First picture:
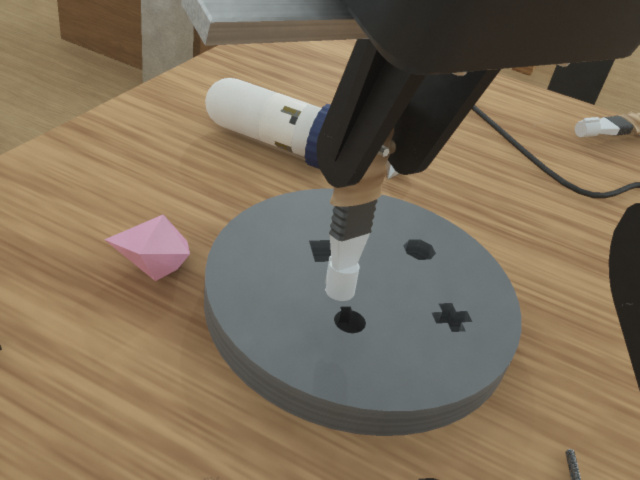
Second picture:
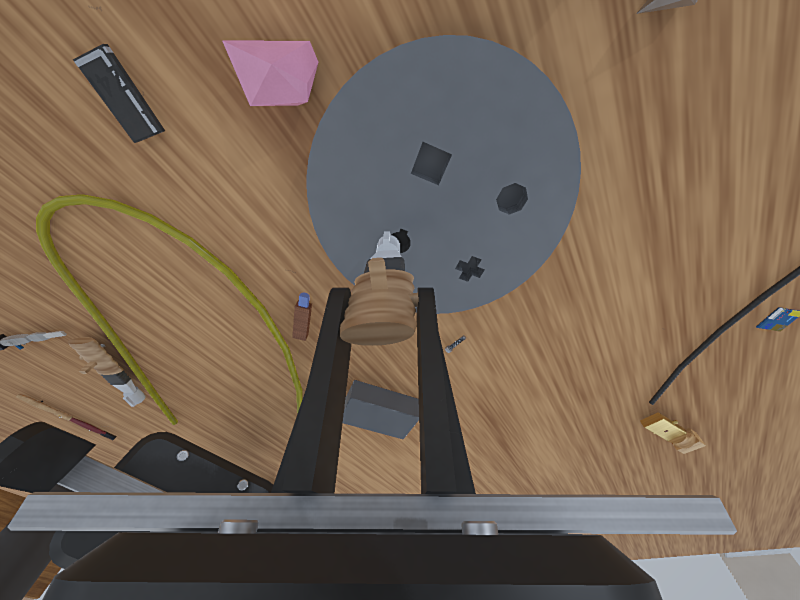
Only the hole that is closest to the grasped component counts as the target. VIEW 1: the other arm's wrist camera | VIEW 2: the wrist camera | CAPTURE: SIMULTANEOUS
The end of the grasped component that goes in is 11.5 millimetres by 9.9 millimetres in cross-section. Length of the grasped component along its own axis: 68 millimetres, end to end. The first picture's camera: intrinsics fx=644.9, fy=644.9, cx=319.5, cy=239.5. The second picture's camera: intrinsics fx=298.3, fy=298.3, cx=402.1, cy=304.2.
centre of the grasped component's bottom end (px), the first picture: [339, 292]
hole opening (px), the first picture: [349, 321]
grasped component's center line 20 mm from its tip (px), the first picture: [348, 242]
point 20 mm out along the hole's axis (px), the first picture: [360, 279]
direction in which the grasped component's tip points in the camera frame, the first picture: [-0.13, 0.85, 0.51]
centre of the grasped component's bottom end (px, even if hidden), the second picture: [388, 245]
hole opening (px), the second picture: [399, 242]
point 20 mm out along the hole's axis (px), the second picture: [396, 262]
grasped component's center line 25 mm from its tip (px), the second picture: [385, 267]
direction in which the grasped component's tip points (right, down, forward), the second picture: [0.00, -0.50, 0.87]
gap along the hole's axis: 11.7 mm
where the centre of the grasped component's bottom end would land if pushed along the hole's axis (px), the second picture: [390, 234]
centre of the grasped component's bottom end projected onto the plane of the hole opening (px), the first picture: [334, 316]

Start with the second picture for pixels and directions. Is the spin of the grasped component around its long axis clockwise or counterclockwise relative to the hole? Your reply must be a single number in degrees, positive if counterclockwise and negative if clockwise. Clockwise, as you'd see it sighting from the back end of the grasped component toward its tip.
25

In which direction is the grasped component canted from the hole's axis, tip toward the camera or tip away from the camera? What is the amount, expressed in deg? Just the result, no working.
away, 7 degrees

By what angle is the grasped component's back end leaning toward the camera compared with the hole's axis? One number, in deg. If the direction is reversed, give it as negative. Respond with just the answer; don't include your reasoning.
7

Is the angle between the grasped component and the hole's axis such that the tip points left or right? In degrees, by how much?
left, 2 degrees

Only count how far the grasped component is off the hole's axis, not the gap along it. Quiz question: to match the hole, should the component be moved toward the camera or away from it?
Away from it

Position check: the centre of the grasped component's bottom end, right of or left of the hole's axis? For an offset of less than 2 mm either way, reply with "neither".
left

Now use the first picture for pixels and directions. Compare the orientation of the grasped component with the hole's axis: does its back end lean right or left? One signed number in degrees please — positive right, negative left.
-3

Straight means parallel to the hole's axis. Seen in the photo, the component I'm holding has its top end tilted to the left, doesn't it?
Yes

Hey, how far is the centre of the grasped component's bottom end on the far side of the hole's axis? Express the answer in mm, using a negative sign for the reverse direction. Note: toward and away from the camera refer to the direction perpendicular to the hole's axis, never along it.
0.3

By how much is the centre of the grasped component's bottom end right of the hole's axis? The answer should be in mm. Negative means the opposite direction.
-5.7

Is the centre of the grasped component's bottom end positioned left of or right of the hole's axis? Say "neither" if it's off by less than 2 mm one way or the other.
left
